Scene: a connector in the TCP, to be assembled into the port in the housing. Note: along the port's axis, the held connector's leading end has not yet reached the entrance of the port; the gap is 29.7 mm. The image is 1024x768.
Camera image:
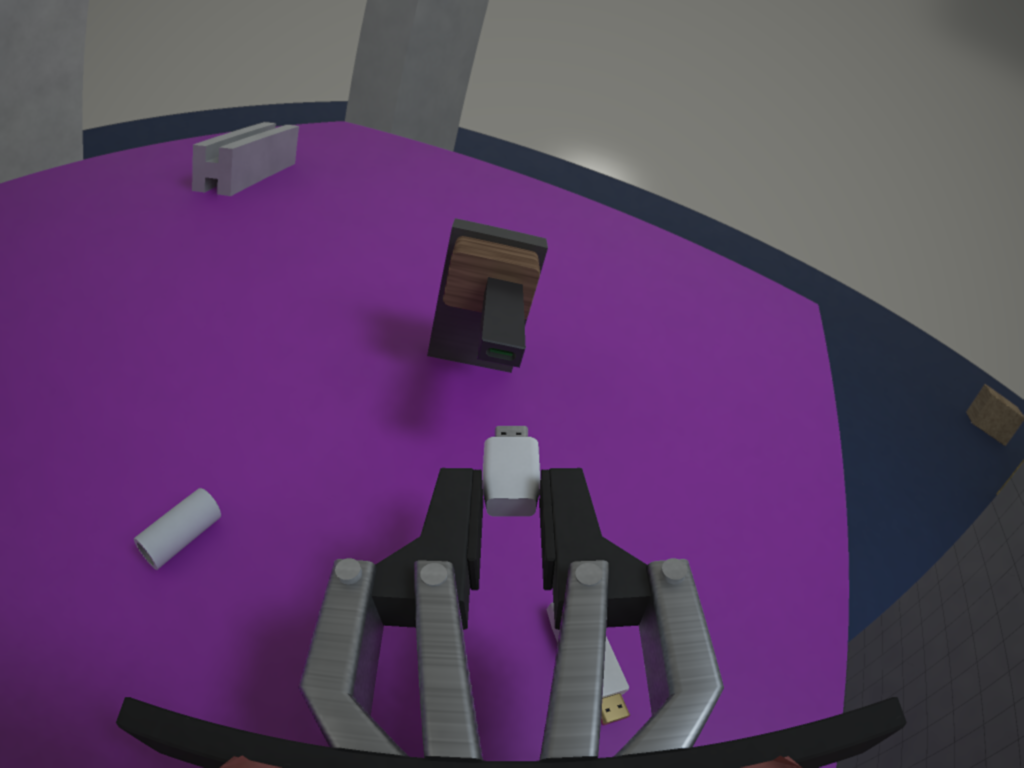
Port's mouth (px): (501, 354)
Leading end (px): (511, 429)
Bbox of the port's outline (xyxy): [486, 347, 516, 360]
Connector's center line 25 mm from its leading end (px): (511, 502)
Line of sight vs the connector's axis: 39 degrees
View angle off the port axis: 32 degrees
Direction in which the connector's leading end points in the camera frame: [0.00, -0.56, 0.83]
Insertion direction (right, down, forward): [0.00, -0.57, 0.82]
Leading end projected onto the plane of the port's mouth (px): (511, 364)
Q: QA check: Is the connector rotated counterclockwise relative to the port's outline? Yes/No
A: Yes
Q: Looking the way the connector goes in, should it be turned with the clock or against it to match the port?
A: With it
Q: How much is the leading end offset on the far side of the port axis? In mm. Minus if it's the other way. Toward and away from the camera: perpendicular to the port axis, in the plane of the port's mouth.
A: 3.5
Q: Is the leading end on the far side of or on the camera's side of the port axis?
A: Far side
